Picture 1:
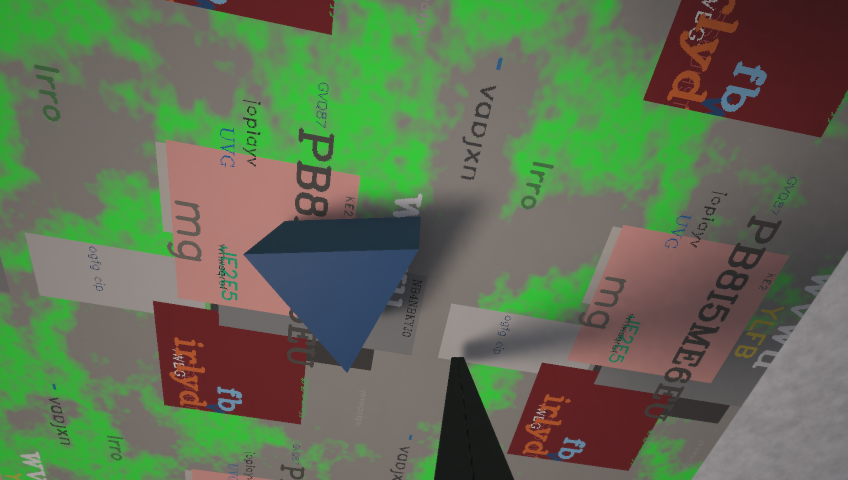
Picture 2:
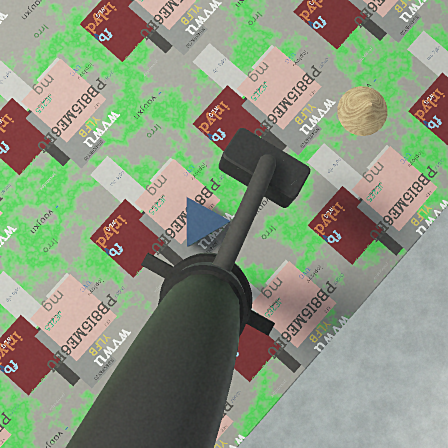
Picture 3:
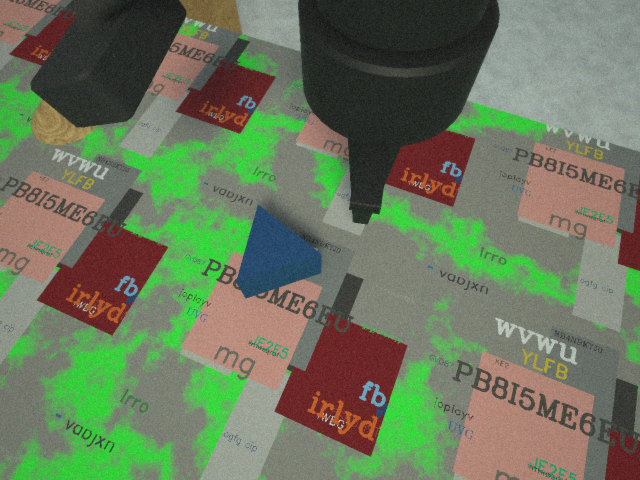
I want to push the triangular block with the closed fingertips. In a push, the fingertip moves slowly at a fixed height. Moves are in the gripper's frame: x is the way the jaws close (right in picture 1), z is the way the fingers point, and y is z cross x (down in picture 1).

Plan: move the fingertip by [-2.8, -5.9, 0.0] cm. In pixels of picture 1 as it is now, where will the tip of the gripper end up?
[384, 243]

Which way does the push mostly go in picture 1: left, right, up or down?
up

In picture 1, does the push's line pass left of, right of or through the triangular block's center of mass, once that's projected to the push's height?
Right of it

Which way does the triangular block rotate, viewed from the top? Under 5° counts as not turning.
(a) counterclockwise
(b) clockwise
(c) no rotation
a

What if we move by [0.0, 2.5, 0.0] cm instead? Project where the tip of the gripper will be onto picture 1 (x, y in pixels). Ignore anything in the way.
[457, 407]
